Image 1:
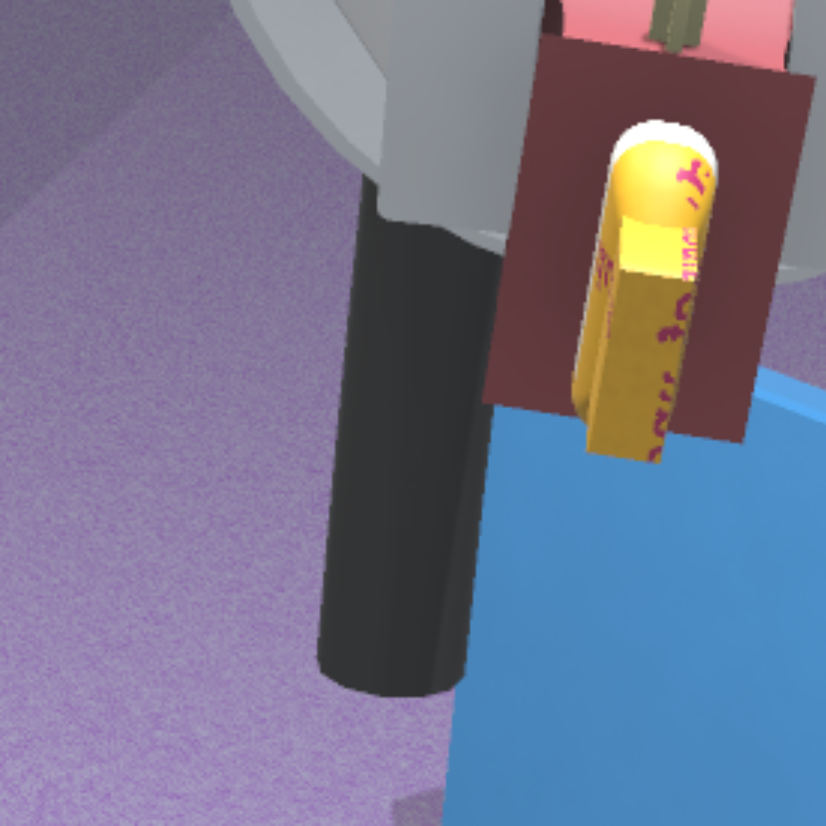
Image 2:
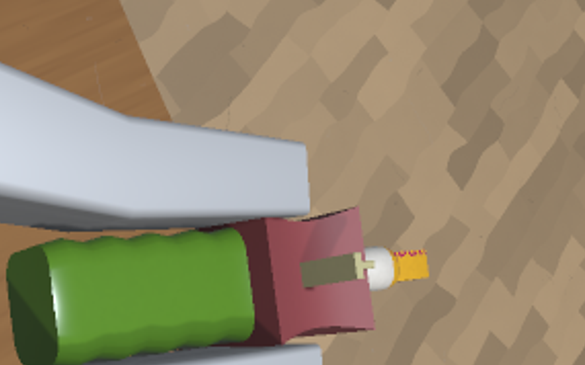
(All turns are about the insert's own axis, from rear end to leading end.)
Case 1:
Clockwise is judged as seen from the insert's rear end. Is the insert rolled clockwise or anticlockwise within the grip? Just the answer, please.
anticlockwise
